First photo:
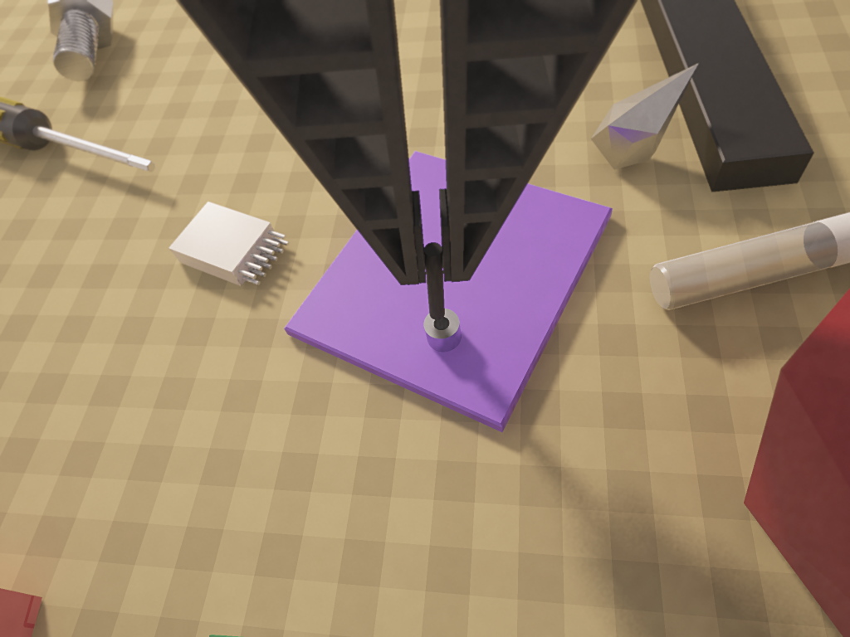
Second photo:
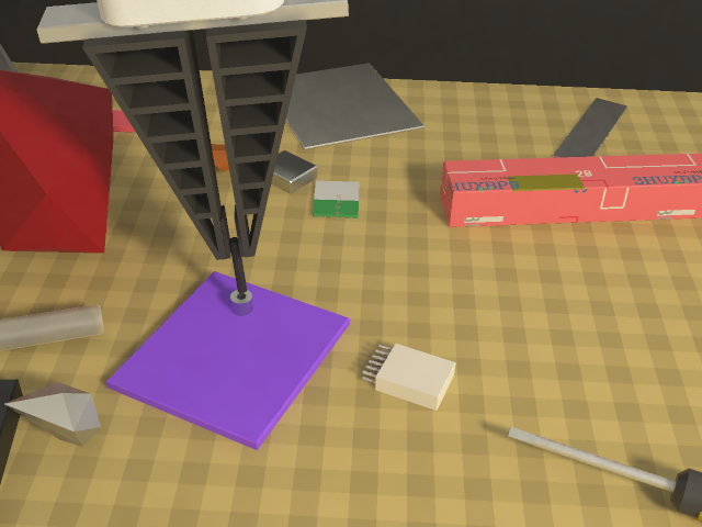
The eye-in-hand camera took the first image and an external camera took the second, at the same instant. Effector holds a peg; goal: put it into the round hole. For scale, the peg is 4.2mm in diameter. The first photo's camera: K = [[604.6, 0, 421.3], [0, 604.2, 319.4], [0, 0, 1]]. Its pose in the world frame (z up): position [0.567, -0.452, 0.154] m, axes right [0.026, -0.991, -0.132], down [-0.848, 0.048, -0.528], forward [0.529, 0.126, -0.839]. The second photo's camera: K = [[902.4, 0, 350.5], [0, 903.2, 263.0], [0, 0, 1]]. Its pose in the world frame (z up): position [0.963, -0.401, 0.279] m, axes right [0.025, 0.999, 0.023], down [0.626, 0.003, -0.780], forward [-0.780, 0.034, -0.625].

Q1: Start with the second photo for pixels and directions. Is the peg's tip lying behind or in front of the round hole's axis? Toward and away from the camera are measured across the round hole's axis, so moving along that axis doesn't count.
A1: in front
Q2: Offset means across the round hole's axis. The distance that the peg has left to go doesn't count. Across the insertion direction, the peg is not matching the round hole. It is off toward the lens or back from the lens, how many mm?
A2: Toward the lens, 0.8 mm.
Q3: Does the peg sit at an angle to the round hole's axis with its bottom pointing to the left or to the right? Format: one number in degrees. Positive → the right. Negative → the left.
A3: 4
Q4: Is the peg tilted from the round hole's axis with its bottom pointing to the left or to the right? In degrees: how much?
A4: 4° right
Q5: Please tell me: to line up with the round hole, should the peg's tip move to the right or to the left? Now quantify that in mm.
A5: 0.7 mm left
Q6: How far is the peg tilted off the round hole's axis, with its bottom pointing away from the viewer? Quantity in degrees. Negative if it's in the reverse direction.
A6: -1
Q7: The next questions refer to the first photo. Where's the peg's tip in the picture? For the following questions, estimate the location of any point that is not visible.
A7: (437, 313)
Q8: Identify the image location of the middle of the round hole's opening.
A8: (441, 323)
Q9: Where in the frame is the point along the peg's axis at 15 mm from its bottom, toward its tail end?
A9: (435, 281)
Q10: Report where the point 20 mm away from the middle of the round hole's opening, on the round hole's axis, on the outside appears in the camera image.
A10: (433, 281)
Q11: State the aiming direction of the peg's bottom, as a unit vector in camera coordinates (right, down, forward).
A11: [0.06, 0.52, 0.85]
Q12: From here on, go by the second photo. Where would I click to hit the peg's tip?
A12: (242, 290)
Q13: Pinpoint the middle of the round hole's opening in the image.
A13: (241, 296)
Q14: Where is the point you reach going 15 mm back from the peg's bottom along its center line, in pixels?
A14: (238, 263)
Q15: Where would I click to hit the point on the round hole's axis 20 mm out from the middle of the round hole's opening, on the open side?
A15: (238, 261)
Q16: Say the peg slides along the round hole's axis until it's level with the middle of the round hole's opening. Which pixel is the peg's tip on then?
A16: (242, 297)
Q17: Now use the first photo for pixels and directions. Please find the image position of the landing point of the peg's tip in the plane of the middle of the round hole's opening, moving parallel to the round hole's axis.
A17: (438, 321)
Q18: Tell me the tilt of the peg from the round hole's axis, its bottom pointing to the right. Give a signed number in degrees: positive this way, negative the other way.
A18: -4
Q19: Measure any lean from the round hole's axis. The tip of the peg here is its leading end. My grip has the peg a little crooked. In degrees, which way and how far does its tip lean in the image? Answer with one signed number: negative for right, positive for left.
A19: 4°
